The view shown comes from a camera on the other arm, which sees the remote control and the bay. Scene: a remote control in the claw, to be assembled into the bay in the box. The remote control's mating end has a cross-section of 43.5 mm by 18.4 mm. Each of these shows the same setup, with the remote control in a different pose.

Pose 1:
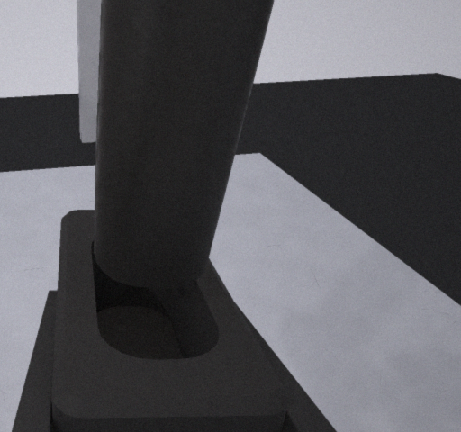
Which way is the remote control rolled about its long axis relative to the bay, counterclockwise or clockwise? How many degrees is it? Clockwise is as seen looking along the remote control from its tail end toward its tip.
Clockwise, 3°
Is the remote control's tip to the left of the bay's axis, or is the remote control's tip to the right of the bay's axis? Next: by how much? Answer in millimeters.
Left, 1.1 mm
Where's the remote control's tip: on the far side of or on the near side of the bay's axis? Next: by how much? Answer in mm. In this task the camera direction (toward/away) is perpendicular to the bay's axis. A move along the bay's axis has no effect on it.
Far side, 4.5 mm
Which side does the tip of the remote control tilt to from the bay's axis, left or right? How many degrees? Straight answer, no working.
Left, 3°

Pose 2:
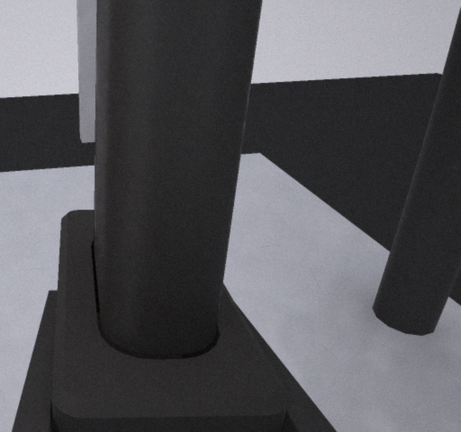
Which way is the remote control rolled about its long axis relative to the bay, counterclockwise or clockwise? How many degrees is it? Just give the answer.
0°
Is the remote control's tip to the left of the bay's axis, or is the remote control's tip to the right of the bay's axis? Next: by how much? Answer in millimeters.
0.0 mm
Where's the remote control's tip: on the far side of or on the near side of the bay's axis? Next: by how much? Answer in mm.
0.0 mm
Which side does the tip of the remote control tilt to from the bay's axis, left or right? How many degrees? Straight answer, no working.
0°
